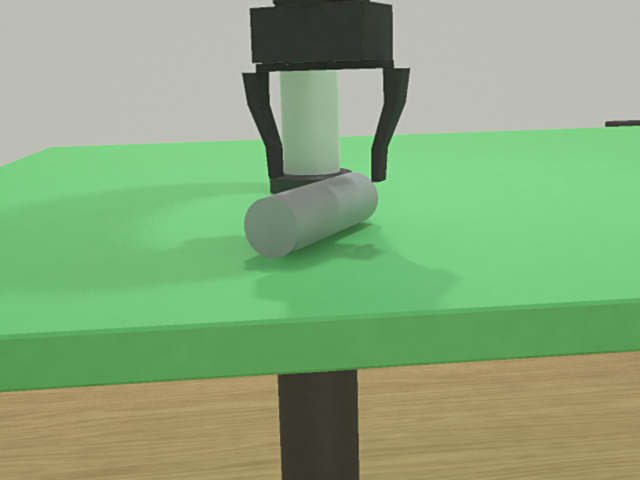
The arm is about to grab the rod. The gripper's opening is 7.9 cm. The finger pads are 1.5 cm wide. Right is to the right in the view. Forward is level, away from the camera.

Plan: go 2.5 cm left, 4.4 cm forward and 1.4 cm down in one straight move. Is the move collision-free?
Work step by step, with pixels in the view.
Path of the gripper's tip: (325, 179) to (295, 190)
Height above the table: 4.5 cm to 3.1 cm
After 4.1 cm, a finger hits the rod at (343, 191).
Answer: No
